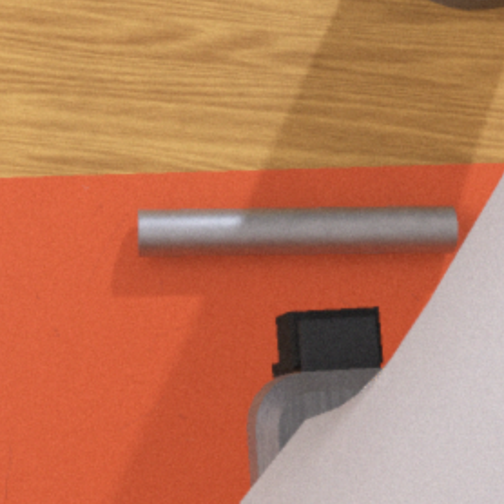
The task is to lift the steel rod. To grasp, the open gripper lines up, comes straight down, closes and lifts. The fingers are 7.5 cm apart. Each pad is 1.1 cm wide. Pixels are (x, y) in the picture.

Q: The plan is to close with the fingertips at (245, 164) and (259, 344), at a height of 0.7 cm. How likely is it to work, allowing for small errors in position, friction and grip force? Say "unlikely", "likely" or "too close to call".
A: likely
